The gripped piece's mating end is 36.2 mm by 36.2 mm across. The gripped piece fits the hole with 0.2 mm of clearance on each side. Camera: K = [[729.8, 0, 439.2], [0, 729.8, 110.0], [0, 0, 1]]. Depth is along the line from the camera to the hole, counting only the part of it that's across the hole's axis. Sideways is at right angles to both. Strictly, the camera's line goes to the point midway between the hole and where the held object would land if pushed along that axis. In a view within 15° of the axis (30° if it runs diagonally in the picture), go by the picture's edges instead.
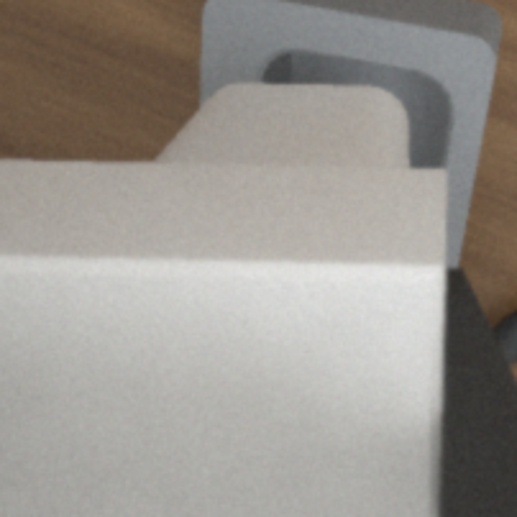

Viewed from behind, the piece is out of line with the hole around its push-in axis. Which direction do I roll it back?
Clockwise
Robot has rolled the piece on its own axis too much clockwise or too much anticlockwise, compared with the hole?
anticlockwise
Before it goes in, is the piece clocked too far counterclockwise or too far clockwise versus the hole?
counterclockwise
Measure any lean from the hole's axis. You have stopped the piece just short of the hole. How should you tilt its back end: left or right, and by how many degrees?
Left, 5°
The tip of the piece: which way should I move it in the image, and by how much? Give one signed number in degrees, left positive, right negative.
-5°
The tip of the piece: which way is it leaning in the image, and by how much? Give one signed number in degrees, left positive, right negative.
5°
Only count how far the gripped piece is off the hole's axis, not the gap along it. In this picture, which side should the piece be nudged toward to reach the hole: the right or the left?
It should be nudged toward the right.
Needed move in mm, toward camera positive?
3 mm
